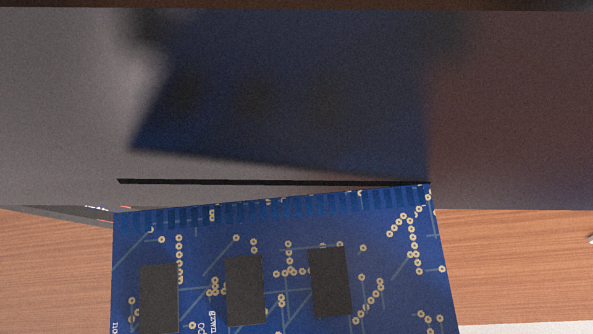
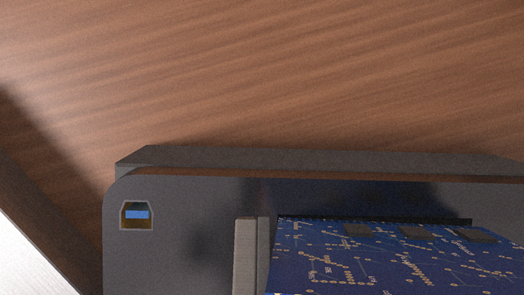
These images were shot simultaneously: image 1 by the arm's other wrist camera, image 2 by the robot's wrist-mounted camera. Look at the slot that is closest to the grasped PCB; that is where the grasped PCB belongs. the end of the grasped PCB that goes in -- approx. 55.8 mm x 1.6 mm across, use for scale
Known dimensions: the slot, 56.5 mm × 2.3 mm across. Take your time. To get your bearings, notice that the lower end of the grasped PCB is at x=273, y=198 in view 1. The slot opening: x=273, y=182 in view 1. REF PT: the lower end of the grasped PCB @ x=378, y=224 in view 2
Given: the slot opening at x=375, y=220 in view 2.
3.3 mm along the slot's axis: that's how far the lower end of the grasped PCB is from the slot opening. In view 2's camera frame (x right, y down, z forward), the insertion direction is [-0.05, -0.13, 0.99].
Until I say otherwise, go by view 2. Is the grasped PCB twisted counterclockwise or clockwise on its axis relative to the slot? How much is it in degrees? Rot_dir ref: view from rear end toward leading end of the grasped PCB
0°
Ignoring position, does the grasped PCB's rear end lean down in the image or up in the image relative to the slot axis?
Up
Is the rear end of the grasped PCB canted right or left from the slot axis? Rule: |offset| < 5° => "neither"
Left
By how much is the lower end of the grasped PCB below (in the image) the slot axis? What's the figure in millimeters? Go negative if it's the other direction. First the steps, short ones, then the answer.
Leading end at x=378, y=224, slot at x=375, y=220
Gap along the axis ≈ 3.3 mm
Pushed straight in, it lands at x=375, y=221
Its miss has a component of 0.9 px down in the image
Scale that way ≈ 3.4 px/mm
Offset = 0.9 / 3.4 = 0.3 mm
So: 0.3
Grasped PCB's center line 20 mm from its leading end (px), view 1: x=283, y=315
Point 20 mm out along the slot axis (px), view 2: x=399, y=244
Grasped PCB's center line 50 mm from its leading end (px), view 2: x=434, y=282
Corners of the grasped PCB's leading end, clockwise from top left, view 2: x=281, y=217, x=478, y=226, x=478, y=232, x=281, y=222
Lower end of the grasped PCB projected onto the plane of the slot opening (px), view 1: x=274, y=182
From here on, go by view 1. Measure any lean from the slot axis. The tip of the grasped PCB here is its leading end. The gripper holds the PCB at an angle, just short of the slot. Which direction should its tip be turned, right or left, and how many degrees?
Right, 7 degrees
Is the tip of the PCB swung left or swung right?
It's swung left.
